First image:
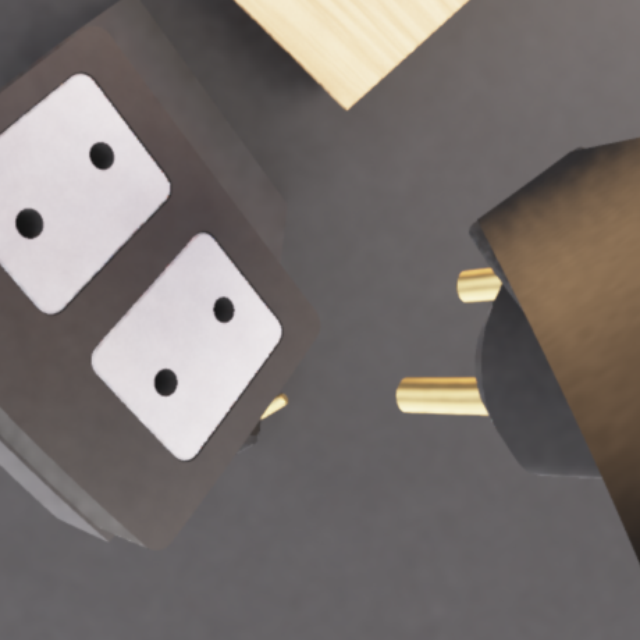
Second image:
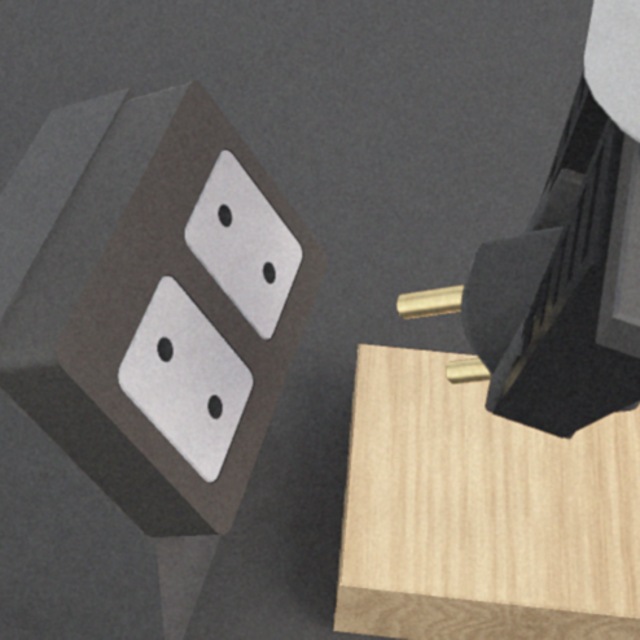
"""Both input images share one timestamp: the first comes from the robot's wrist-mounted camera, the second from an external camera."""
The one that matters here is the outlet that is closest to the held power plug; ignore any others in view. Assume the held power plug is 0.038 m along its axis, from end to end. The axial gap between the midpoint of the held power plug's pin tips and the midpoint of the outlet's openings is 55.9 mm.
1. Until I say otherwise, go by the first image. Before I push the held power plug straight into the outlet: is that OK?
Not yet. Shift the held power plug 1.6 mm to the far side. Then slide it straight in.
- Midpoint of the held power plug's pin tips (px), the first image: [436, 338]
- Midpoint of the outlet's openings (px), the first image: [195, 345]
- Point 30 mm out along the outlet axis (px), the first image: [307, 342]
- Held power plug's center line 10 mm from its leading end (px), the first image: [501, 334]
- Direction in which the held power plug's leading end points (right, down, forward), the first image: [-0.63, 0.19, 0.75]
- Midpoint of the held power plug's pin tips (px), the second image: [426, 340]
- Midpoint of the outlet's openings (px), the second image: [190, 378]
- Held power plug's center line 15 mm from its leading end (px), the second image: [500, 331]
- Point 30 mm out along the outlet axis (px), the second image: [311, 363]
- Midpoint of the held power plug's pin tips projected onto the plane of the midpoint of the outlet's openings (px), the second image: [189, 371]
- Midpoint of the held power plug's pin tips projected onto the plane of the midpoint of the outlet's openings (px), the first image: [188, 346]
